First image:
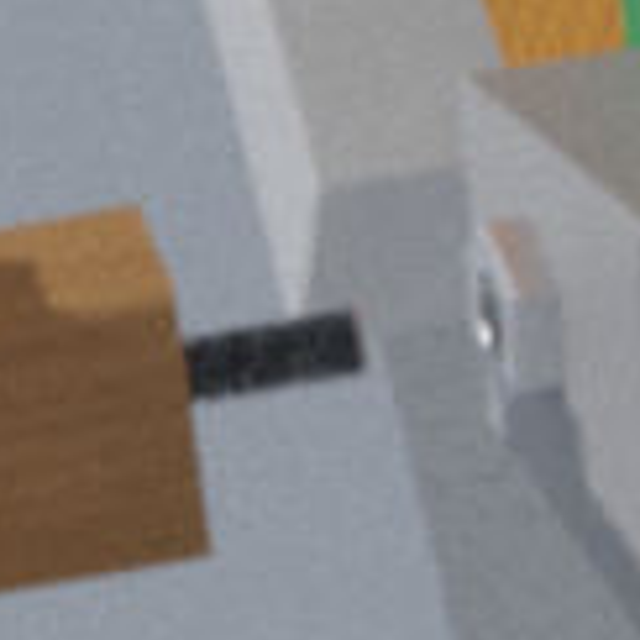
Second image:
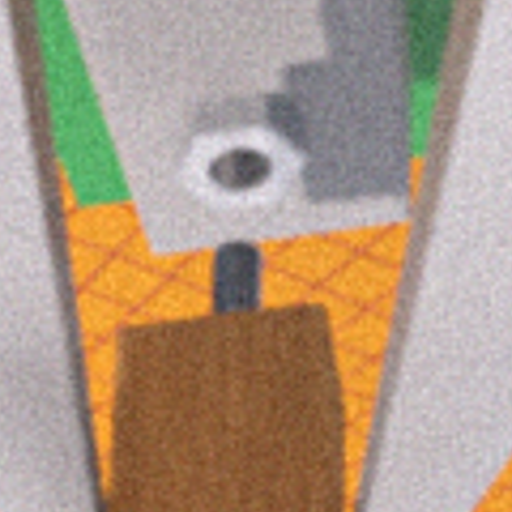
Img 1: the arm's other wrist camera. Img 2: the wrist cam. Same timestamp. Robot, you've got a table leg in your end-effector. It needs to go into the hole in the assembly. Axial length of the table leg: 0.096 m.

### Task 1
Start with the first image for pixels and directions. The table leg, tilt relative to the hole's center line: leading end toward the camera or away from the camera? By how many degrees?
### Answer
0°
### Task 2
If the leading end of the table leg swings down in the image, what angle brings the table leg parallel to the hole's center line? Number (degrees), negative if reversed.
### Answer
0
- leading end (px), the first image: [358, 340]
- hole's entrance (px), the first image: [490, 316]
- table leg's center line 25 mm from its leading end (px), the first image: [49, 396]
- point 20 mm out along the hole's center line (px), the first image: [248, 360]
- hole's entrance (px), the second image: [240, 170]
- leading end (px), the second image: [238, 254]
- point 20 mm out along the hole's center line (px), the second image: [236, 324]
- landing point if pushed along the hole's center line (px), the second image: [240, 170]
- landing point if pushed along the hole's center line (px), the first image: [490, 316]
